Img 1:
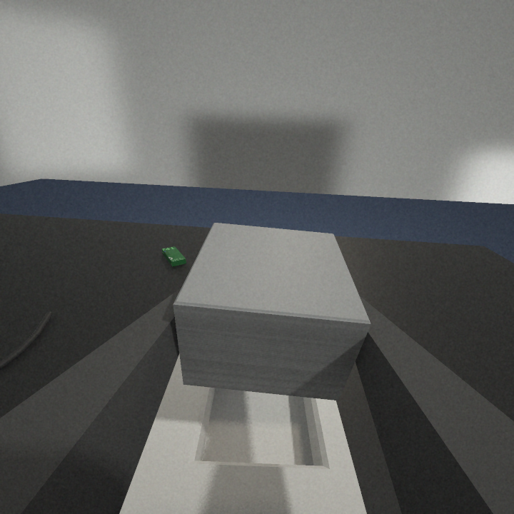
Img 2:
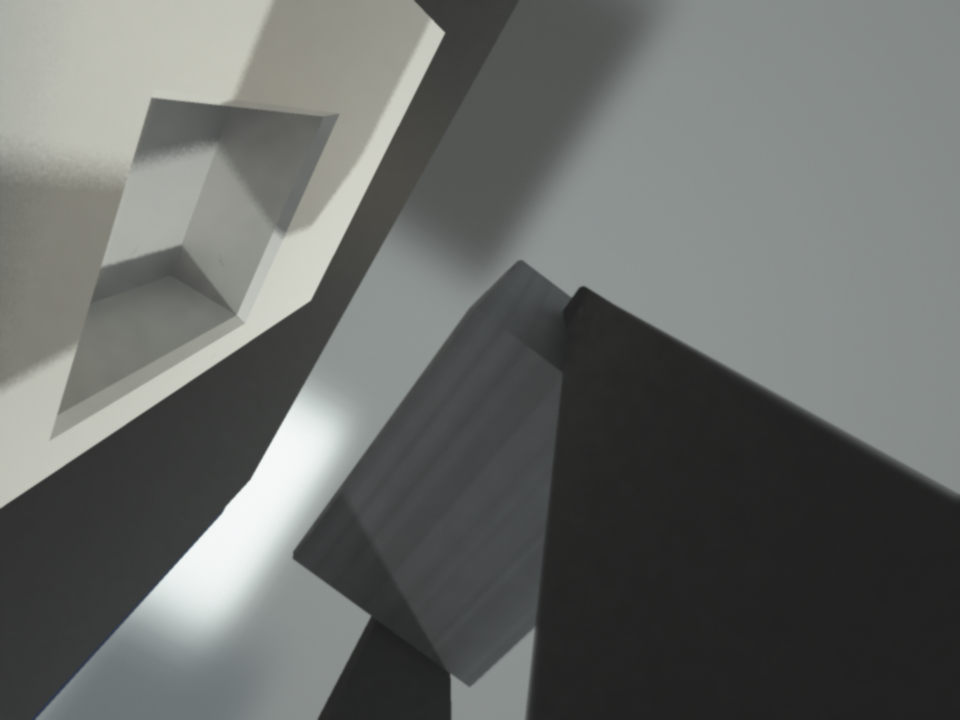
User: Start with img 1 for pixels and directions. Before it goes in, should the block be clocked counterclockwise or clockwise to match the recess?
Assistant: counterclockwise
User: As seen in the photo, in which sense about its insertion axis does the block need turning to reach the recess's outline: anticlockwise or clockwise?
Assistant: anticlockwise
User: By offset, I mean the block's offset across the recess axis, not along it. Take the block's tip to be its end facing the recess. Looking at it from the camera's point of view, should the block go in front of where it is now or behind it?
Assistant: behind
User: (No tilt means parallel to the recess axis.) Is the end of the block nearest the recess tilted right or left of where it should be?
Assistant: left
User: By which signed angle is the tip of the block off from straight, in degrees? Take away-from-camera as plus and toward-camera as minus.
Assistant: +6°
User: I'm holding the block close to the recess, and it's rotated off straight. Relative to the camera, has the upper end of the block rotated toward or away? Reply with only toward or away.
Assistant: toward
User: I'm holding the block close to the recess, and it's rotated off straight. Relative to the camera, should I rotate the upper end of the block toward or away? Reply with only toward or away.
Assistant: away
